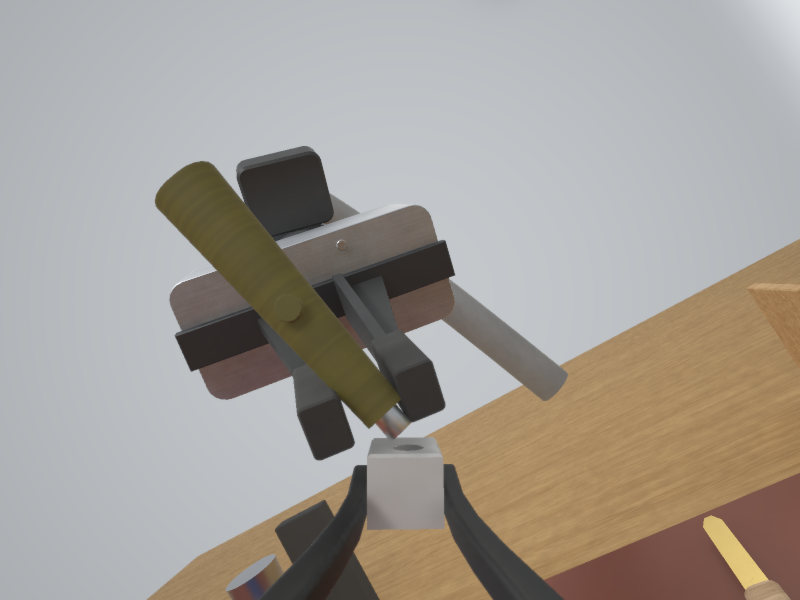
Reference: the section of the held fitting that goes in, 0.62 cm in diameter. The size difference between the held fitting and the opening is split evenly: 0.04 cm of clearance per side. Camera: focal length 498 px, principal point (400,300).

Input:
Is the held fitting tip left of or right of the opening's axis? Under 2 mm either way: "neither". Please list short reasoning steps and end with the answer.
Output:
Leading end at (401,431), opening at (408,447)
Gap along the axis ≈ 5.0 mm
Pushed straight in, it lands at (401,455)
Its miss has a component of 6.5 px left
Scale that way ≈ 4.38 px/mm
Offset = 6.5 / 4.38 = 1.5 mm
So: neither
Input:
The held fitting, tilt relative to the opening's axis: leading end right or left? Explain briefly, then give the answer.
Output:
Leading end at (401,431)
50 mm back along its center line: (259,270)
If it were straight, that would be at (398,210)
The difference has a component of 142.0 px left
At about 4.28 px/mm, that's 142.0 / 4.28 = 33.2 mm
Its back end leans asin(33.2 / 50) = 42° that way, so its leading end points right
So: Right
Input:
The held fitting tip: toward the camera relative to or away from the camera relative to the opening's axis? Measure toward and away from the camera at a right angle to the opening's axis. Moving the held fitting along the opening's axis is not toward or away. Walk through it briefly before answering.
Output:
Leading end at (401,431), opening at (408,447)
Gap along the axis ≈ 5.0 mm
Pushed straight in, it lands at (401,455)
Its miss has a component of 7.5 px toward the camera
Scale that way ≈ 0.91 px/mm
Offset = 7.5 / 0.91 = 8.2 mm
So: Toward
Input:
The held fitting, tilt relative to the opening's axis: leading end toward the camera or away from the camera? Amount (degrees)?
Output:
Toward, 6°
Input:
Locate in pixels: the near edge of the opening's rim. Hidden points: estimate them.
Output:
(408,450)
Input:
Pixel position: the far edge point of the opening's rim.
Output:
(408,444)
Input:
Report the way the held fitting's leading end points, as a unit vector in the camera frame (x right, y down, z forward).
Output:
[0.67, 0.73, -0.15]
